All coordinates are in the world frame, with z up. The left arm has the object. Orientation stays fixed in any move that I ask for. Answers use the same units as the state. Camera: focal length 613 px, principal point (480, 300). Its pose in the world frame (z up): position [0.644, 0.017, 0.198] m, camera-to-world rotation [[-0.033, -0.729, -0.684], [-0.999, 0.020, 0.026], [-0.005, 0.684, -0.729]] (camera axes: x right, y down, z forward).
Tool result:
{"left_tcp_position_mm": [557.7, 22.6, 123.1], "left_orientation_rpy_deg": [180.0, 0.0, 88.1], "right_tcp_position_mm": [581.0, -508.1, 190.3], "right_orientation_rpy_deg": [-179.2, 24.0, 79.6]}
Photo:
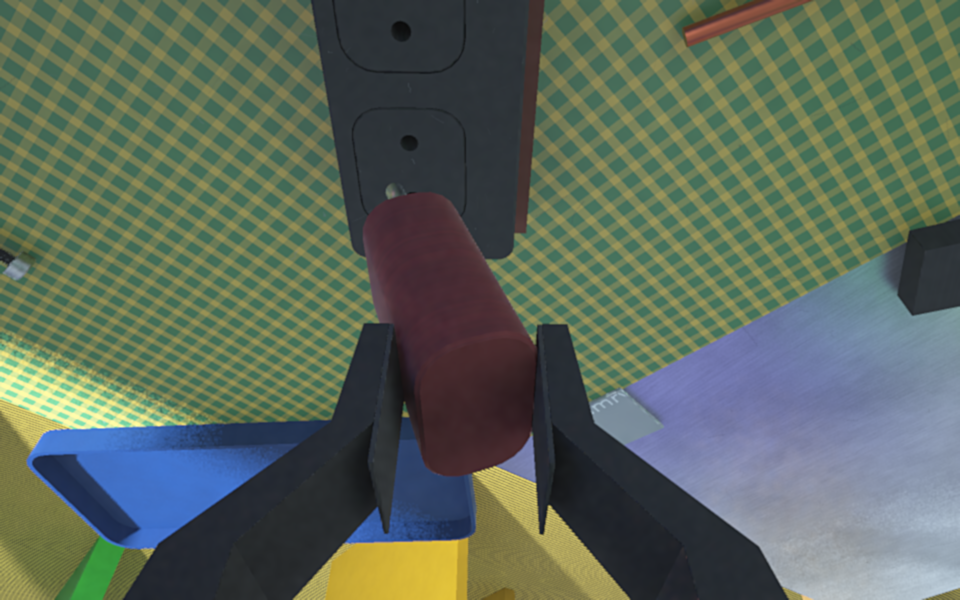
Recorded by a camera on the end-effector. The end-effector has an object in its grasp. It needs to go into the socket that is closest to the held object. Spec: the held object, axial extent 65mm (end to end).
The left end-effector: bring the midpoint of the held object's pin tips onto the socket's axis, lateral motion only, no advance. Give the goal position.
[552.3, 22.7, 123.1]

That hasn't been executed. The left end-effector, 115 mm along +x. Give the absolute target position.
[672.7, 22.6, 123.1]

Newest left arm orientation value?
[180.0, 0.0, 88.1]
